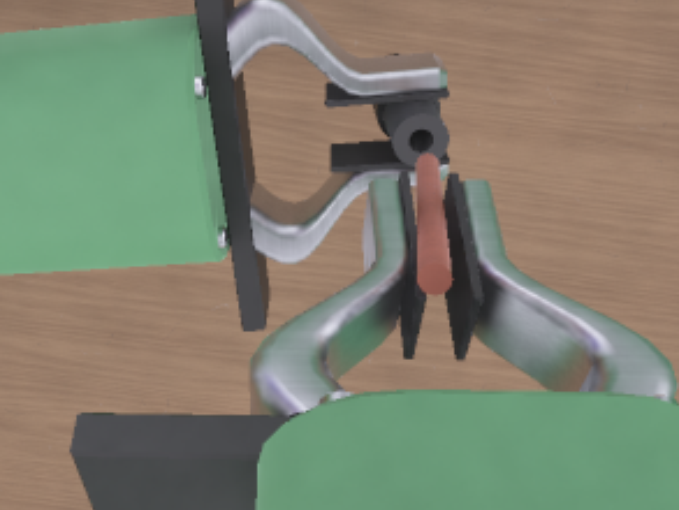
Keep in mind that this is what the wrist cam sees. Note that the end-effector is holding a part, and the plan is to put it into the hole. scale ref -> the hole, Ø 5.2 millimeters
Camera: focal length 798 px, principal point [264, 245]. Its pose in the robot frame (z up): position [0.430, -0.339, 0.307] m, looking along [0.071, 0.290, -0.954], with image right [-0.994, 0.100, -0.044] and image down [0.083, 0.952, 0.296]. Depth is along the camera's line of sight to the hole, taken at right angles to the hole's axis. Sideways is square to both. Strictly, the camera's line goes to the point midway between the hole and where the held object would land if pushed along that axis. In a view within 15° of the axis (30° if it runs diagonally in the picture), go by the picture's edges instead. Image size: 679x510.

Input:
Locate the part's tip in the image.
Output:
[427, 164]

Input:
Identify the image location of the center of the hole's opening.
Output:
[421, 140]

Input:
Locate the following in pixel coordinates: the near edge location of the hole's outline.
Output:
[416, 130]

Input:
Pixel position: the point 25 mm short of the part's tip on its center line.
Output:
[429, 199]

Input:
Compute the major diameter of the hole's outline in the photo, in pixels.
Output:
25

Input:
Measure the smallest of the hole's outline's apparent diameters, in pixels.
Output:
23

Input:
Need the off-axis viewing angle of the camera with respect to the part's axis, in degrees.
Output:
14

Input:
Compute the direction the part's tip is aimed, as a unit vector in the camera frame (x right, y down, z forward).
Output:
[0.17, -0.34, 0.92]

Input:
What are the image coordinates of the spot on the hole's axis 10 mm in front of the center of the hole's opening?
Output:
[428, 157]

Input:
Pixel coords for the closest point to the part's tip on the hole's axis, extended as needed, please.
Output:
[427, 155]

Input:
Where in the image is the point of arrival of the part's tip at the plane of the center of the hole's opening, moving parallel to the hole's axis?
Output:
[421, 149]

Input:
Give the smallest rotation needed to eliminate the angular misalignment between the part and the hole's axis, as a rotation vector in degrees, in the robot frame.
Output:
[-8, -8, 1]

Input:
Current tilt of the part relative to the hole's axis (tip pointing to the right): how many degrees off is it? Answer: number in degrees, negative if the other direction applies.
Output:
+5

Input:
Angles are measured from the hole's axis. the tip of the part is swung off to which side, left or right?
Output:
right

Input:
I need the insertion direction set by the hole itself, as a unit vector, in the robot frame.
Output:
[0.00, -0.17, -0.99]

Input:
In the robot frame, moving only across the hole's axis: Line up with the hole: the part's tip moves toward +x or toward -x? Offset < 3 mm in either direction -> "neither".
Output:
neither

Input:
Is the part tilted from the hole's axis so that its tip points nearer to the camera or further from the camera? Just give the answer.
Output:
further

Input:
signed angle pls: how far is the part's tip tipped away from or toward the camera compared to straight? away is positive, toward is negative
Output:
+10°

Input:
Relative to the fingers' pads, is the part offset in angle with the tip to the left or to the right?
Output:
right
